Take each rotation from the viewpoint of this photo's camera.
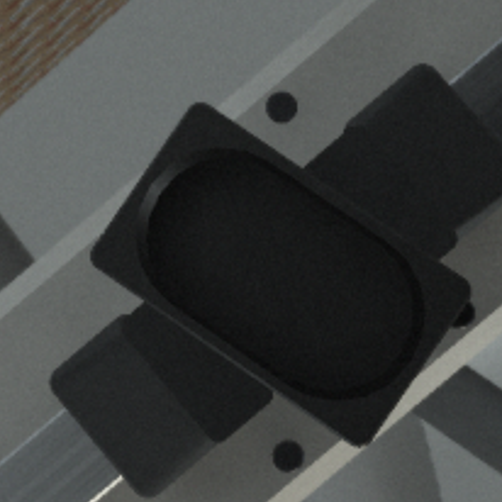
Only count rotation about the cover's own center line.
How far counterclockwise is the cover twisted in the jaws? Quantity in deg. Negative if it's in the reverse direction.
15
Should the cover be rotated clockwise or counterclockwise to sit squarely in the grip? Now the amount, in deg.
clockwise, 15°
